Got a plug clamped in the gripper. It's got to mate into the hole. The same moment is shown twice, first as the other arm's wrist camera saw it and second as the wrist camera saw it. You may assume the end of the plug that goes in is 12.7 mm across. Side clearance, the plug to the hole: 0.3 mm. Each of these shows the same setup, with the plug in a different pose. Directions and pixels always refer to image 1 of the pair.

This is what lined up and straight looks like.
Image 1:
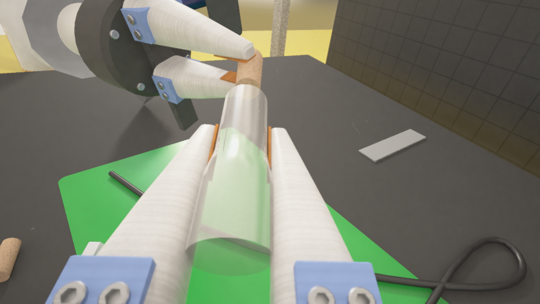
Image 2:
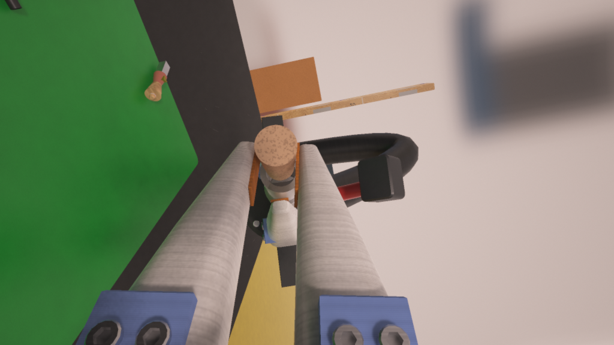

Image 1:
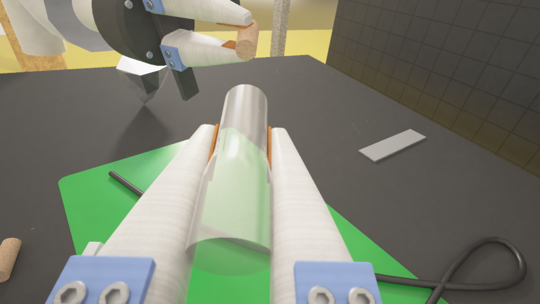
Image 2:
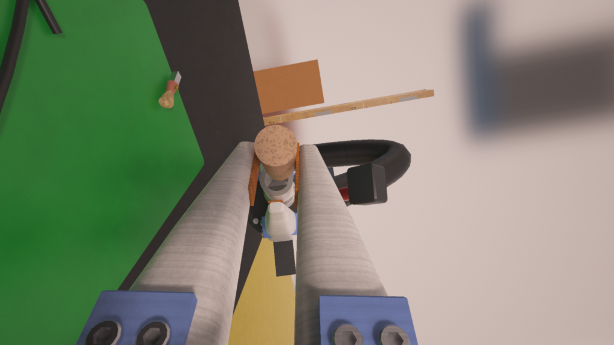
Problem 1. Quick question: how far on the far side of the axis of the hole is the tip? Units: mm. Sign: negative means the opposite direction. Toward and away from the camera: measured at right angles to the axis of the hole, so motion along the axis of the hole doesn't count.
-3.1
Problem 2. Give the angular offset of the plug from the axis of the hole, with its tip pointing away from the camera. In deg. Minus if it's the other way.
0
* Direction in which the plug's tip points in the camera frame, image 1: [0.00, 0.70, -0.71]

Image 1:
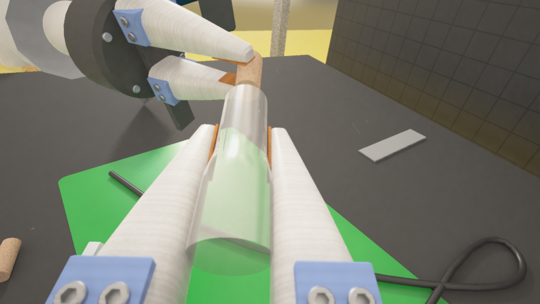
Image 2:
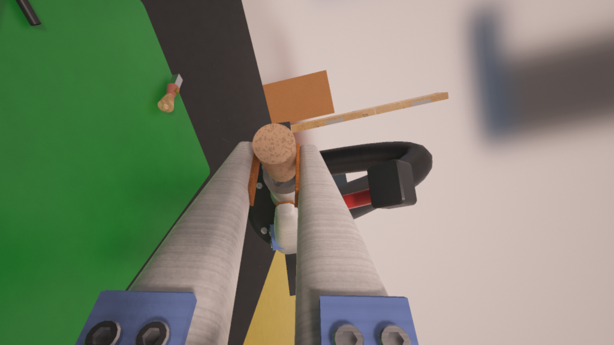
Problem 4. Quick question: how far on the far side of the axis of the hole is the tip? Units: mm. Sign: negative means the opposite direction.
0.0
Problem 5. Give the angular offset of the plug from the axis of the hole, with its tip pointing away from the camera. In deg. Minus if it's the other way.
0
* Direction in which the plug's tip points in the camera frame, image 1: [0.00, 0.70, -0.71]

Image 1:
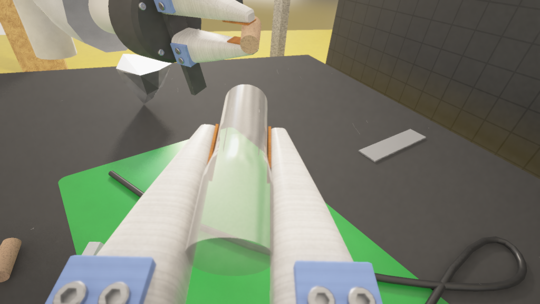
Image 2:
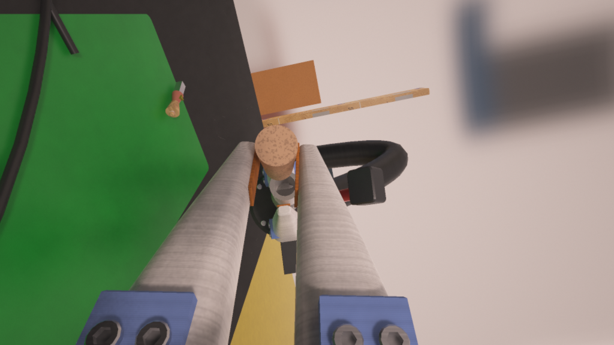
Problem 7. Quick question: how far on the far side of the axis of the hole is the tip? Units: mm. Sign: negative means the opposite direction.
1.4
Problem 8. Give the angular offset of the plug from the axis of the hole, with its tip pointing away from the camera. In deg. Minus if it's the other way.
1
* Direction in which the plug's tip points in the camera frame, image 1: [0.00, 0.72, -0.70]

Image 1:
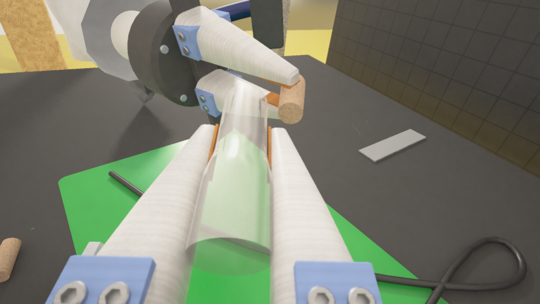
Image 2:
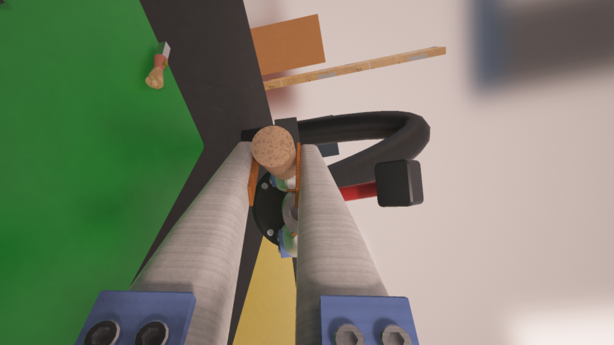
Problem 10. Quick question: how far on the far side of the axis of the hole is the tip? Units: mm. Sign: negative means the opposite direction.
7.3
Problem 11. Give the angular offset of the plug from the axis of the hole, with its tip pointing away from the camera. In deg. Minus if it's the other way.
-5
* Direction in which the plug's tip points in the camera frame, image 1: [-0.11, 0.64, -0.76]

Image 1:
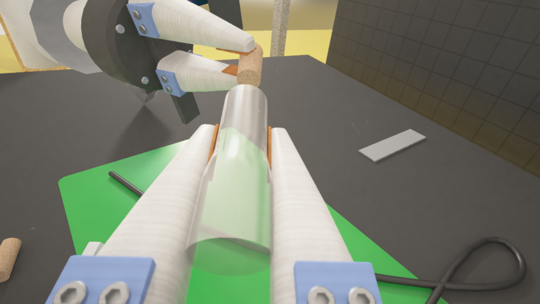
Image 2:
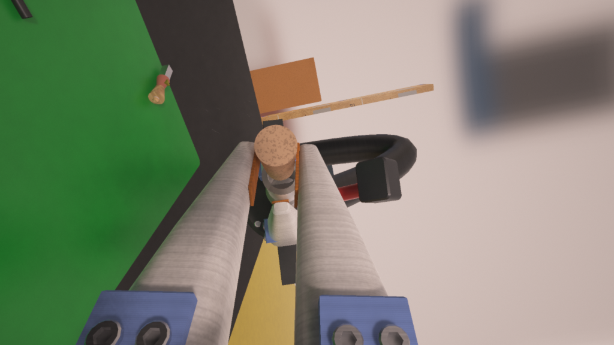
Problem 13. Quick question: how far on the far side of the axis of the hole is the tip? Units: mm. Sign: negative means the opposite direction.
0.1
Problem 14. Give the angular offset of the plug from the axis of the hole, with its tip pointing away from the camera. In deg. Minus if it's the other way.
0
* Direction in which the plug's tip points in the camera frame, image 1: [0.00, 0.70, -0.71]
